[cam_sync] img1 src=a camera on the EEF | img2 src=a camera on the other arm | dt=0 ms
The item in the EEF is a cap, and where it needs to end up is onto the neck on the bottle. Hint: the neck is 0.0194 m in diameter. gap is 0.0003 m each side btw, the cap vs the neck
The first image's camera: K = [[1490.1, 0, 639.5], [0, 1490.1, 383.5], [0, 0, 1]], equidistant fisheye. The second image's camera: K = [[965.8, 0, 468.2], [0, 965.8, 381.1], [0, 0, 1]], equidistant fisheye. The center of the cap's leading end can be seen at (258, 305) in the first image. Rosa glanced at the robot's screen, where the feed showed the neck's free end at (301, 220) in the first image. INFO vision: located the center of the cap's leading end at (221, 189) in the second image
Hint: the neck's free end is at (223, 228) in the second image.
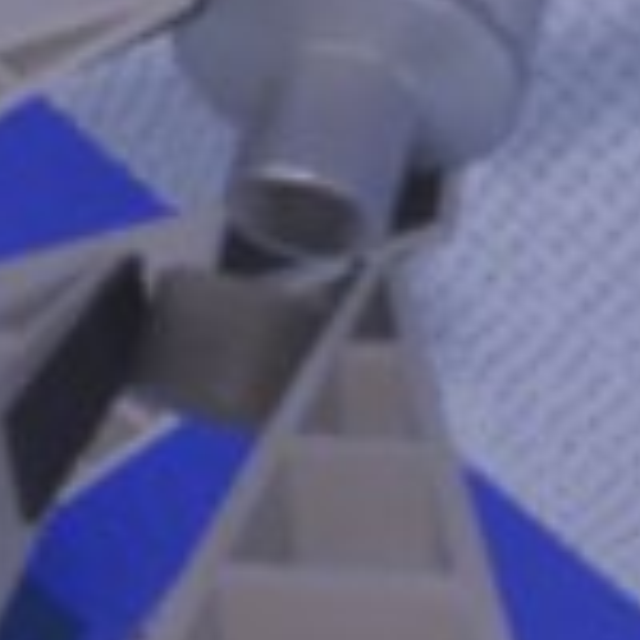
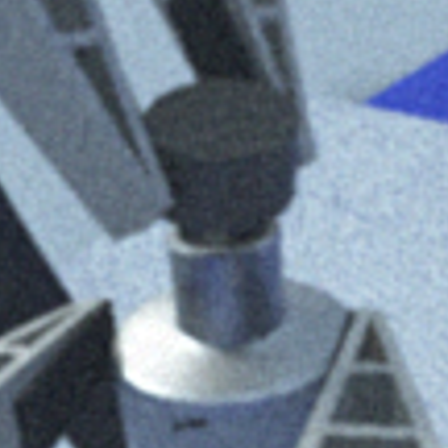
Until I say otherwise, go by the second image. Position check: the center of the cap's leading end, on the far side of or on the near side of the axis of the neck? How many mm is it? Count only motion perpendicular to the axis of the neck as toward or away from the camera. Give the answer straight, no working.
5.4 mm to the near side

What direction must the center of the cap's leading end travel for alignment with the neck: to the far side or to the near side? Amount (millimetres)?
5.4 mm to the far side

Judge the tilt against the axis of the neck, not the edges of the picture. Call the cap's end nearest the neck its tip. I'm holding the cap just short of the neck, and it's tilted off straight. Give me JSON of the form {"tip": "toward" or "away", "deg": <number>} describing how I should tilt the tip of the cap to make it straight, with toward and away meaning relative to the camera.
{"tip": "toward", "deg": 12.7}

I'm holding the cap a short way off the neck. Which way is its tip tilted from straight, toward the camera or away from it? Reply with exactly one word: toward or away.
away

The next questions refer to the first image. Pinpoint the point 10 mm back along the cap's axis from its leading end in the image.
(230, 389)

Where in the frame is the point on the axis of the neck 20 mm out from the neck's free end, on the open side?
(256, 381)

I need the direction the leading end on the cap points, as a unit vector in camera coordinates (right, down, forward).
[0.25, -0.94, 0.22]

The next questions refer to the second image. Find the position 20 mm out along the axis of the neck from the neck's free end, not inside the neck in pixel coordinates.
(215, 113)

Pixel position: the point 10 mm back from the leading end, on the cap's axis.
(221, 135)

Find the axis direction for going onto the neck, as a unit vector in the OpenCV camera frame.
[-0.05, 0.83, 0.56]

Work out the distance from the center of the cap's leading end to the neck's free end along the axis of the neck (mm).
9.2

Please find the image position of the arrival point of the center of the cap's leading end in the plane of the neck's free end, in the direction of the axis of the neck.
(225, 242)

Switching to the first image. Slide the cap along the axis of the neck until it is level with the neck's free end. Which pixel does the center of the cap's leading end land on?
(278, 235)
